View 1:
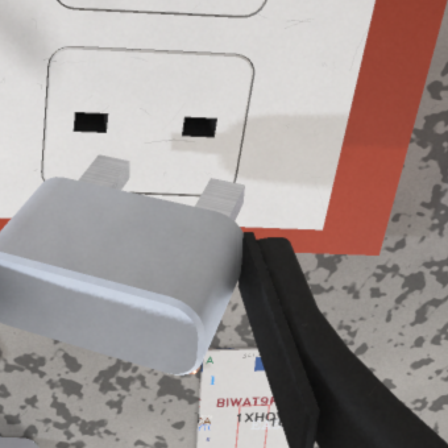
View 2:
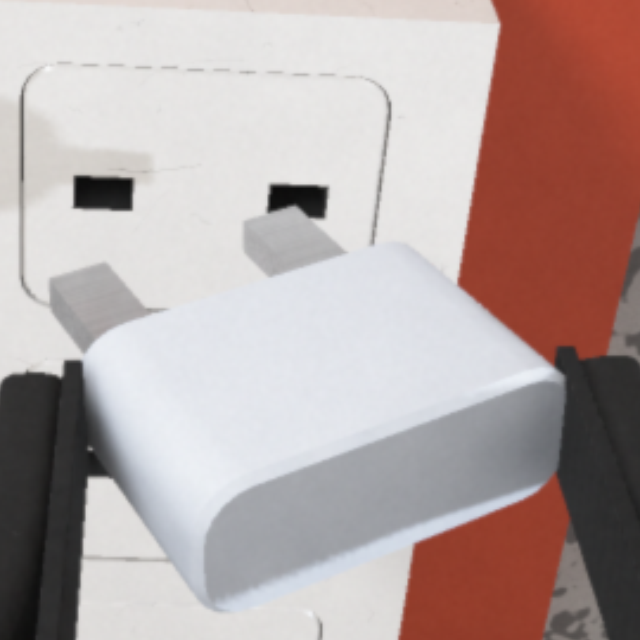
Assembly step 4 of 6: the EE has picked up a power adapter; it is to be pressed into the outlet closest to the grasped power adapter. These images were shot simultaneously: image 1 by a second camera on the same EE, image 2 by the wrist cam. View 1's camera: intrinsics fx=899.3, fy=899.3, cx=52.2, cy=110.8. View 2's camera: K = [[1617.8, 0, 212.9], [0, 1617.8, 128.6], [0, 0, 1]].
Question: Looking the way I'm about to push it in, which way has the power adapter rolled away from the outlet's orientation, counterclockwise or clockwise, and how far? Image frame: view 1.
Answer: Counterclockwise, 5°.
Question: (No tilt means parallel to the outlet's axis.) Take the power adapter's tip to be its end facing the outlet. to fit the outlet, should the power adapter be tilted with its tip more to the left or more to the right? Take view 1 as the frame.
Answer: left
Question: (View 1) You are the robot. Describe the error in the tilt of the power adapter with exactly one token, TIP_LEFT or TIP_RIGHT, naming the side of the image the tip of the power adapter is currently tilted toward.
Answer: TIP_RIGHT
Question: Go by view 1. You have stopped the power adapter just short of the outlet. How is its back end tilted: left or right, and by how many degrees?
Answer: Left, 26°
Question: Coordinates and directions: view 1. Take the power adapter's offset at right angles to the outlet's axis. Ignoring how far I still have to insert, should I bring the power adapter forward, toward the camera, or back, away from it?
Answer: I should bring it forward.
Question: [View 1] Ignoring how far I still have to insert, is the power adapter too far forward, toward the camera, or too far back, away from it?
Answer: It's too far back.
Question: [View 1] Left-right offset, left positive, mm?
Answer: -2.0 mm
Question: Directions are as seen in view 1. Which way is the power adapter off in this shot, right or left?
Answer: It's off to the right.
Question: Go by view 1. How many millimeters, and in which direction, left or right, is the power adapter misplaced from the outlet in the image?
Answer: 2.0 mm, right
